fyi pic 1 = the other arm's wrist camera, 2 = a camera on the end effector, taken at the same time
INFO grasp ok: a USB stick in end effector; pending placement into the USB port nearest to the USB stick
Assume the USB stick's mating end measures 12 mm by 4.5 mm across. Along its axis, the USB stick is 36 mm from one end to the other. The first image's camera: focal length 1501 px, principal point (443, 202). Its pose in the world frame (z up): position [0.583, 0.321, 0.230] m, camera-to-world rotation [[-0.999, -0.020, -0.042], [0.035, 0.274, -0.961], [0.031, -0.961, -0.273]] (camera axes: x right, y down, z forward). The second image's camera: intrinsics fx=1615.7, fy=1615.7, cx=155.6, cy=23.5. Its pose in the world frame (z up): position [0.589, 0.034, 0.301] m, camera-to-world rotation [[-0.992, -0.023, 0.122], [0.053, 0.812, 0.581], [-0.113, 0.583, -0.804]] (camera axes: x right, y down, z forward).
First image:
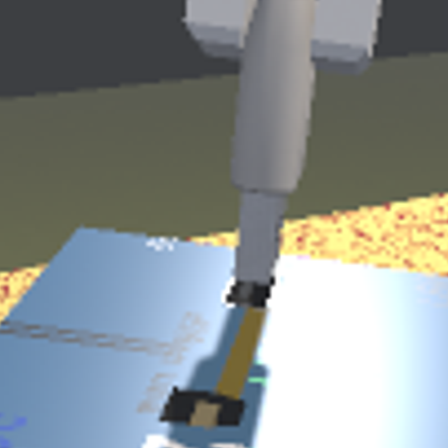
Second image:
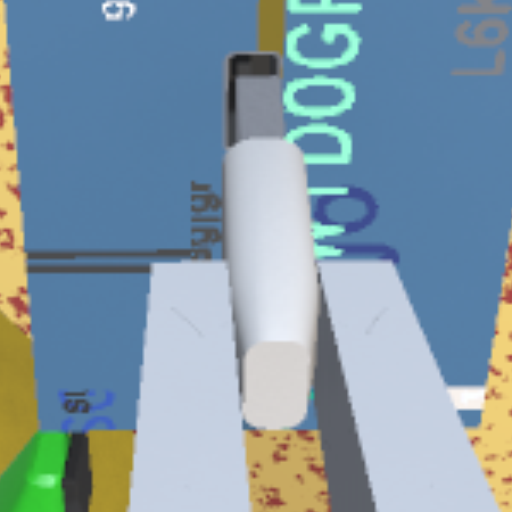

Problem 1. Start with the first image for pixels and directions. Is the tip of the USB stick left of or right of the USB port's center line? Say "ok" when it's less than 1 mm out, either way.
ok
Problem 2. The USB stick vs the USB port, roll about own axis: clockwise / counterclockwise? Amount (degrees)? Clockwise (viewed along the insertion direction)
0°
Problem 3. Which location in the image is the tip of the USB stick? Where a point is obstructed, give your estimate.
(256, 267)
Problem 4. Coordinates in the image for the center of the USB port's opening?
(251, 289)
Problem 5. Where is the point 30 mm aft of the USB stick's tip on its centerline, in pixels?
(282, 35)
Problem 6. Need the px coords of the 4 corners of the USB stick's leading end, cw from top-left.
(245, 250), (279, 255), (268, 285), (232, 280)
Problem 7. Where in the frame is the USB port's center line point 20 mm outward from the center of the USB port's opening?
(269, 137)
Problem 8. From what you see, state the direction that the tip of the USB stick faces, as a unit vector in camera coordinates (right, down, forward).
[-0.14, 0.95, 0.27]
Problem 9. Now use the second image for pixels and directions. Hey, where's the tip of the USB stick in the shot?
(256, 119)
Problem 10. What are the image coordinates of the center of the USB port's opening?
(252, 102)
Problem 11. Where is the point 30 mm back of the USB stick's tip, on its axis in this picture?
(272, 333)
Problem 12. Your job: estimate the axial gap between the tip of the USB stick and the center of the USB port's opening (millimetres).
2.9 mm
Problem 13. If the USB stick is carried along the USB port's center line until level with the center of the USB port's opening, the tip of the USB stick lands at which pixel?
(255, 102)
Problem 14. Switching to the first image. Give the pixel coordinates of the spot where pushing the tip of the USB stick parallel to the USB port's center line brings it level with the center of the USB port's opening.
(254, 289)
